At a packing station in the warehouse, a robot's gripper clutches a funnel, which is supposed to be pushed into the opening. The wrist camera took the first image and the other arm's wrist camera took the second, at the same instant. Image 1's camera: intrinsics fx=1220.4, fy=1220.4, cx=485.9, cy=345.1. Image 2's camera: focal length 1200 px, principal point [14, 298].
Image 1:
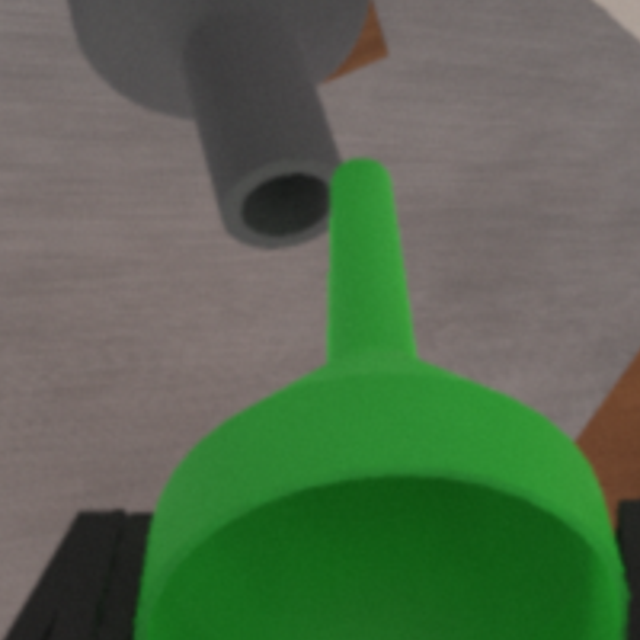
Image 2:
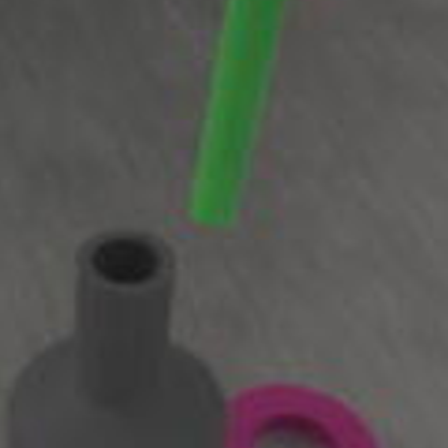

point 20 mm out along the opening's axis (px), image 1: [325, 328]
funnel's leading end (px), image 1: [361, 184]
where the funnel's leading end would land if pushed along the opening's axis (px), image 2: [206, 258]
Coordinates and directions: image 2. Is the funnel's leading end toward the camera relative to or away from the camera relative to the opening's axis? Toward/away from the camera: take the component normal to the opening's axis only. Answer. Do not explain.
away
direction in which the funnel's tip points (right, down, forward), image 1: [-0.11, -0.59, 0.80]
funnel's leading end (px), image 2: [211, 218]
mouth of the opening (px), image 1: [287, 205]
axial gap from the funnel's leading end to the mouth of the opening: 8.8 mm
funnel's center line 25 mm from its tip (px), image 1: [368, 302]
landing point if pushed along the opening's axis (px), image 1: [342, 132]
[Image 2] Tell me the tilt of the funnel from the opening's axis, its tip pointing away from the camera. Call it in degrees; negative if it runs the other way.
-23
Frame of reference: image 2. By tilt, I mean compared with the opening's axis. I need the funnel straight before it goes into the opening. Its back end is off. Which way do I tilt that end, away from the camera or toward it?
Toward the camera.
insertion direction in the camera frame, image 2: [0.02, 0.73, 0.68]
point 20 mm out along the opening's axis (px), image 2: [131, 167]
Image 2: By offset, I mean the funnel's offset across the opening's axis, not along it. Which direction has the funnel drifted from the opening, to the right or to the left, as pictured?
It has drifted to the right.
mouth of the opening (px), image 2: [125, 260]
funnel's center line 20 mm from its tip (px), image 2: [235, 102]
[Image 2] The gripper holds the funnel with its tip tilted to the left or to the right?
The tip is tilted to the left.
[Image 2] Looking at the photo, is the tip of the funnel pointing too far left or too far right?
It's pointing too far left.
